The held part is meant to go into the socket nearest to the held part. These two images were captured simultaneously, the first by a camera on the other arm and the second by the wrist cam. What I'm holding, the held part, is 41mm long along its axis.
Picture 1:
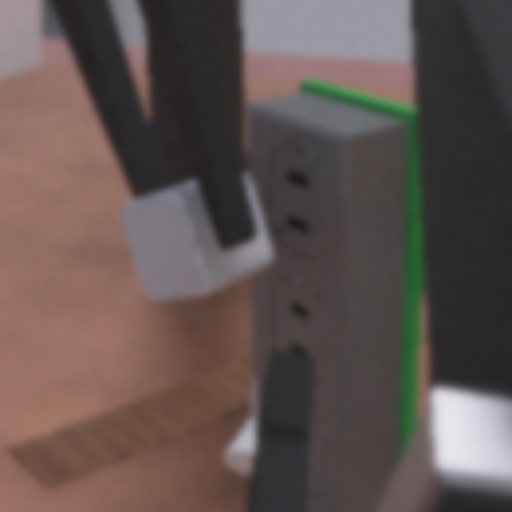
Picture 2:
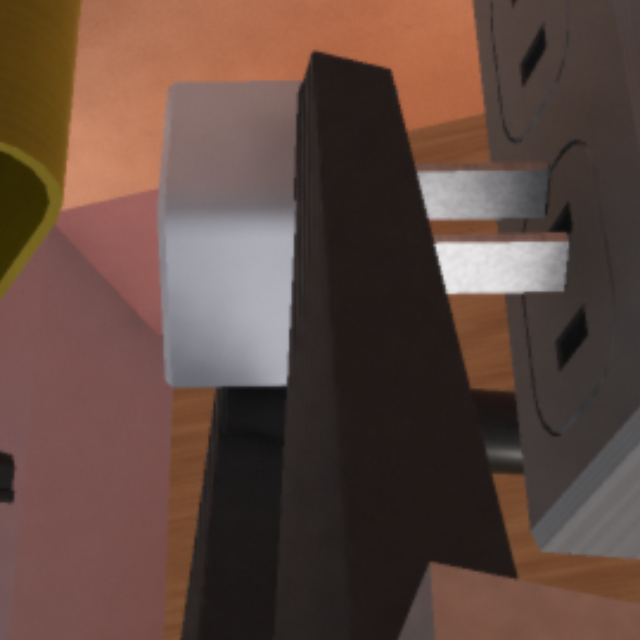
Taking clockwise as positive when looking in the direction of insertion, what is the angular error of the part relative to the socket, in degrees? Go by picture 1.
-21.9°
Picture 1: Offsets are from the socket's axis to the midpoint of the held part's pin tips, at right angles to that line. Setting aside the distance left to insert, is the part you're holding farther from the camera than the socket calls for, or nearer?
Farther
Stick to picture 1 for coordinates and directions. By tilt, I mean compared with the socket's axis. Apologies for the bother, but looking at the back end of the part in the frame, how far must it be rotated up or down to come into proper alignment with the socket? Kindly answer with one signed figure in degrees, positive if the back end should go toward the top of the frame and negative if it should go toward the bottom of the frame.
+4.9°
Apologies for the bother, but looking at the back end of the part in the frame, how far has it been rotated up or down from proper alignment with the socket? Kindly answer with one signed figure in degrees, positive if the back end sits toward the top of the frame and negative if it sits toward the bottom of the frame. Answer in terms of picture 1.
-4.9°
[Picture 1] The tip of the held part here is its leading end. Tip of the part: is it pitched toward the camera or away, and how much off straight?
Away, 12.0°
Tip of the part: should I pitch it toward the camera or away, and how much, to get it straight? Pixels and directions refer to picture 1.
Toward, 12.0°
